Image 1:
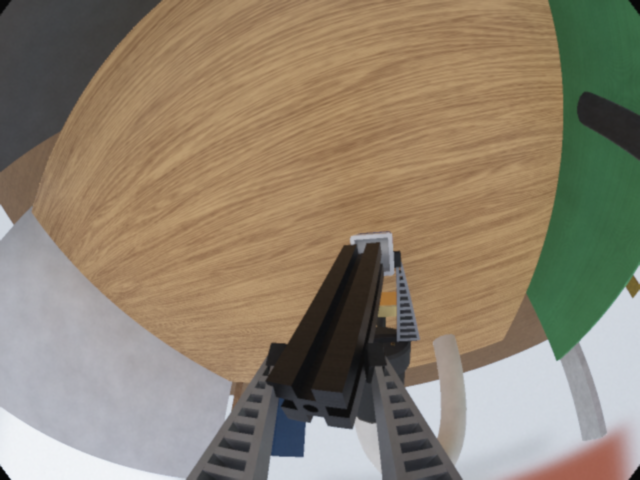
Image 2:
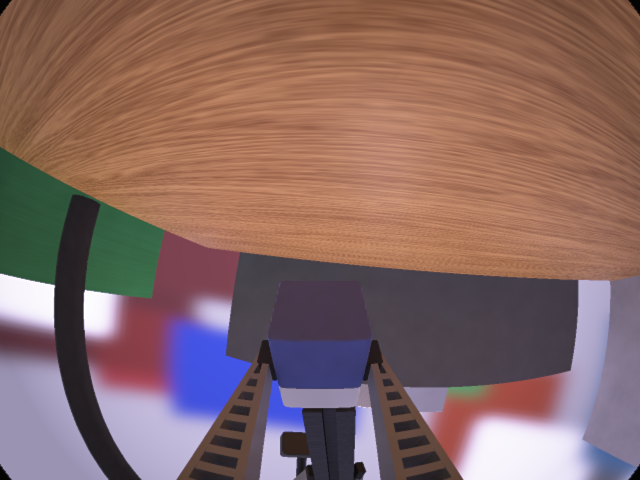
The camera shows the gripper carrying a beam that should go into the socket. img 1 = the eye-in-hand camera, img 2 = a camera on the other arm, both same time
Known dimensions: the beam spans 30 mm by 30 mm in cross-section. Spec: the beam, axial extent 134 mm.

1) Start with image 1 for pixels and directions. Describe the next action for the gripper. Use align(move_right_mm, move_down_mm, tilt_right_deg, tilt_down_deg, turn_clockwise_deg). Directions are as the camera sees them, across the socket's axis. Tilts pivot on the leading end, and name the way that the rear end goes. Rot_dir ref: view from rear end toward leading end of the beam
align(5.4, -1.7, 2, -17, 2)
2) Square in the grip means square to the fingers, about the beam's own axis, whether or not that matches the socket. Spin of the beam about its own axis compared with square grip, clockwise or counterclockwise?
Counterclockwise
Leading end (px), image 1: (364, 260)
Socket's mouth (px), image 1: (372, 255)
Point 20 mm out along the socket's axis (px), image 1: (370, 258)
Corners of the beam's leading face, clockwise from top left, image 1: (343, 245), (380, 241), (384, 275), (349, 277)
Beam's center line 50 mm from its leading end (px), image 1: (353, 294)
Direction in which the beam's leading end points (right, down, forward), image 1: [0.30, -0.36, 0.88]
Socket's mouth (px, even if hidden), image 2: (320, 379)
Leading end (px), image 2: (329, 395)
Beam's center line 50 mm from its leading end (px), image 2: (332, 439)
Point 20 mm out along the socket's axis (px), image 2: (320, 395)
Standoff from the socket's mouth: 18 mm
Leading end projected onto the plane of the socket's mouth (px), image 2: (330, 380)
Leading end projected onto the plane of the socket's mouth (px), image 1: (366, 257)
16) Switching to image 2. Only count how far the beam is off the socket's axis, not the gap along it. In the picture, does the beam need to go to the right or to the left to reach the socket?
It needs to go to the left.
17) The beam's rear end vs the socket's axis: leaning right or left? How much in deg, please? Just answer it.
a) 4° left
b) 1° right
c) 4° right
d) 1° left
c
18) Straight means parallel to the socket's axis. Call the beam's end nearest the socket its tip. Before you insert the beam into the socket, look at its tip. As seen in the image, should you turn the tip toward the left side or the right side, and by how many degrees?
The right side, 4 degrees
